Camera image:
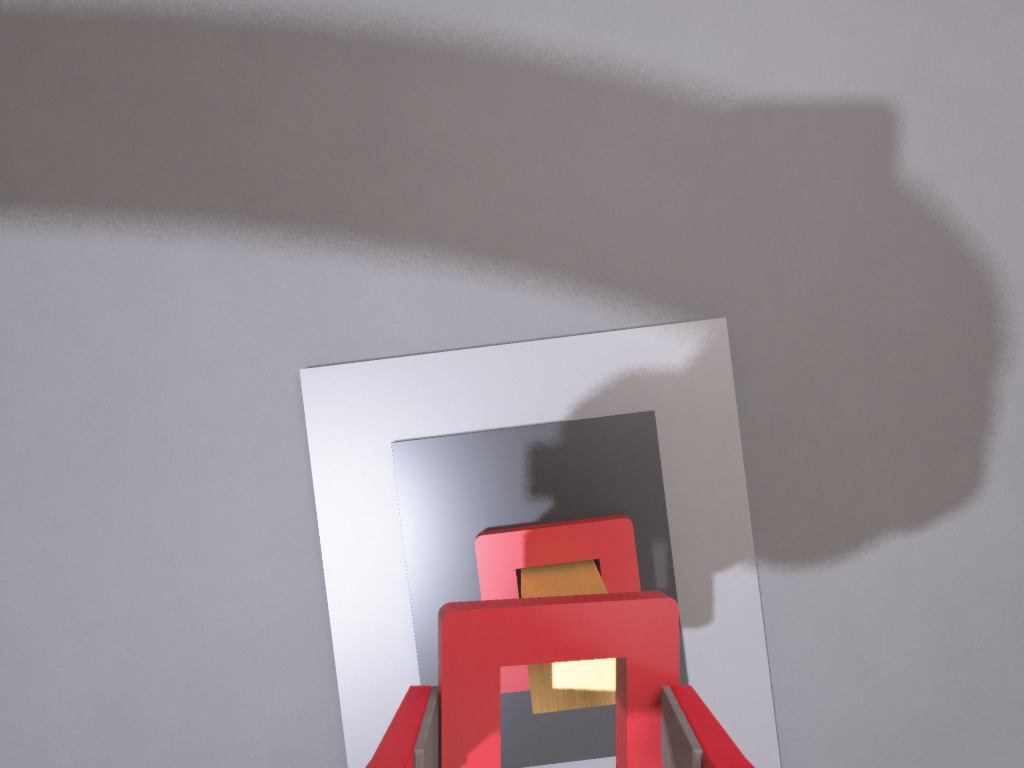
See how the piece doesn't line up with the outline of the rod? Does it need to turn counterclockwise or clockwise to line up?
counterclockwise

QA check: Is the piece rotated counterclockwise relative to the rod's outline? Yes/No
No

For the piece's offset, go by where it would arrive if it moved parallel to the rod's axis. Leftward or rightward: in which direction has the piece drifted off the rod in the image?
Leftward

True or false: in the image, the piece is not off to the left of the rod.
False

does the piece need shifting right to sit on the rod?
yes

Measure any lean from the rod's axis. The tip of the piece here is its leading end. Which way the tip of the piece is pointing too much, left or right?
It points too much to the left.

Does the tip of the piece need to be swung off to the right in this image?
Yes.

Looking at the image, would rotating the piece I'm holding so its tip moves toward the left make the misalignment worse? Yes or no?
Yes
